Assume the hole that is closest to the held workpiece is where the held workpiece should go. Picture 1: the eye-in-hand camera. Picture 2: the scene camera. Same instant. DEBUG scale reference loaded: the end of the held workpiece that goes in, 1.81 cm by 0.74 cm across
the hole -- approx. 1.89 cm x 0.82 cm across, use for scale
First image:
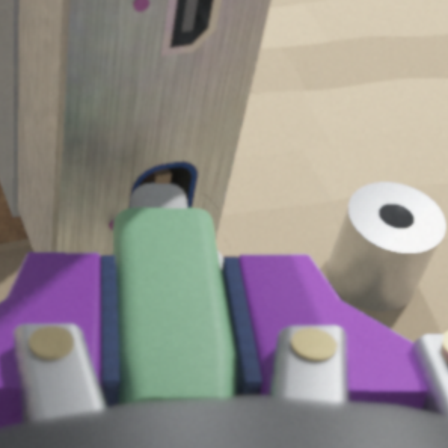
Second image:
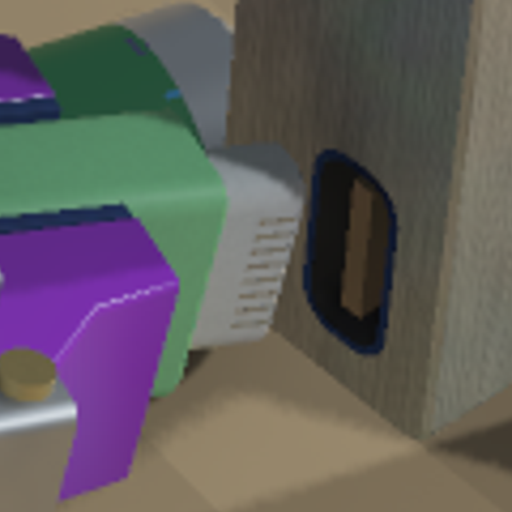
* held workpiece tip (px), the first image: (155, 238)
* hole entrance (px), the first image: (159, 214)
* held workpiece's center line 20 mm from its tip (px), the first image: (164, 334)
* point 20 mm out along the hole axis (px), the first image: (212, 320)
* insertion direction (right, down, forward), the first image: [-0.31, -0.73, 0.61]
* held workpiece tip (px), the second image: (267, 242)
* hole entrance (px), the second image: (349, 253)
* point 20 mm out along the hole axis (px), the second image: (173, 363)
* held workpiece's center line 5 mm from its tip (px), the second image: (214, 248)
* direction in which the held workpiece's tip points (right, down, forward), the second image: [0.90, -0.08, 0.42]
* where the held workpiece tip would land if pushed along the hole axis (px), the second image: (324, 207)
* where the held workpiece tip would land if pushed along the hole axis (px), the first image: (139, 205)
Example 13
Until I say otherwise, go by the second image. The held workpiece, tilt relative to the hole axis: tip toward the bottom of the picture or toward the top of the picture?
down
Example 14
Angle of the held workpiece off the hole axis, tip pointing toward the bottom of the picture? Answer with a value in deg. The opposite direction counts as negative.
22
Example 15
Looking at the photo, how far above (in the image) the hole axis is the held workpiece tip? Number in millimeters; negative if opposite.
4.4
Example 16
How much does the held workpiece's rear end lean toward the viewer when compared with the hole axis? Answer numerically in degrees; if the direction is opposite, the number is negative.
-1
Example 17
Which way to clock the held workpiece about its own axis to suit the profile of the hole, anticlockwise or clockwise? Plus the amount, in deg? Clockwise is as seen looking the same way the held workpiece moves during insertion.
1° clockwise
